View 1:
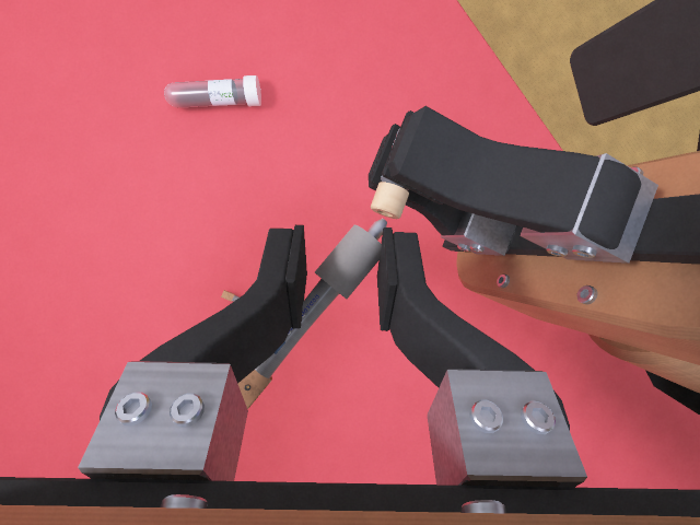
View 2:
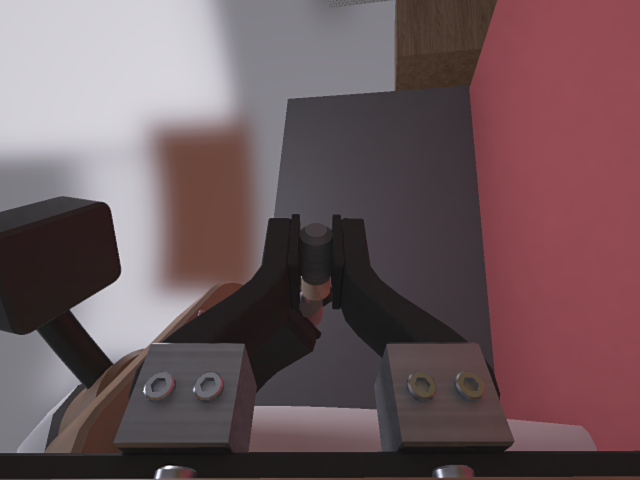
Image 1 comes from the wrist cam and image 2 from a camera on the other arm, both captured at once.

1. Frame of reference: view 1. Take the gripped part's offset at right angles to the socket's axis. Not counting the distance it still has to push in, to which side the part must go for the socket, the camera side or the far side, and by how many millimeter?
To the far side, 3 mm.

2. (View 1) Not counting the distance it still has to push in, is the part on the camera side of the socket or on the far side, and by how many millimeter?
On the camera side, 3 mm.

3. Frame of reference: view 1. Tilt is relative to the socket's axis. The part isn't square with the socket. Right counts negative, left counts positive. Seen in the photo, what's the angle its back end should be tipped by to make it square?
-20°

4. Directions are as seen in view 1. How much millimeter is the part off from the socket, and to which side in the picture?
1 mm to the right

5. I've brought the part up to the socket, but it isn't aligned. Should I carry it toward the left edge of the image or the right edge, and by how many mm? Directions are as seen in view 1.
The left edge, 1 mm

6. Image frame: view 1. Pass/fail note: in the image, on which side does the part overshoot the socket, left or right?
Right

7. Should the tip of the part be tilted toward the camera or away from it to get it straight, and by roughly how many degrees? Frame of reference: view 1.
Toward the camera, 5°

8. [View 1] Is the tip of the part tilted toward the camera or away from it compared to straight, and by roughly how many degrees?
Away from the camera, 5°

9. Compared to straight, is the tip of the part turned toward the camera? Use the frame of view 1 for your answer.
No
